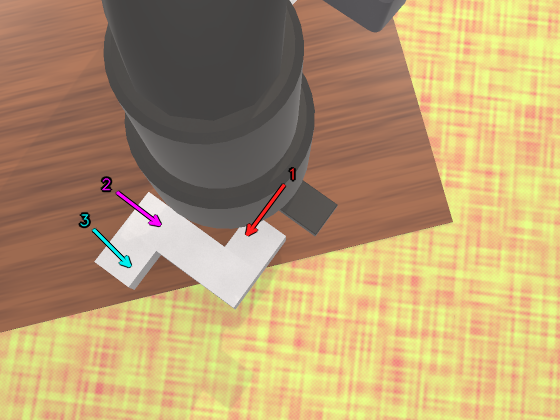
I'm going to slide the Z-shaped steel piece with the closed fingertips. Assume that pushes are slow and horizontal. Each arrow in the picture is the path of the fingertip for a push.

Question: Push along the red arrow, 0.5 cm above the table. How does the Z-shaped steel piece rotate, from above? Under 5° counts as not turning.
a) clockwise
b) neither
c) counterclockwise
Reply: a
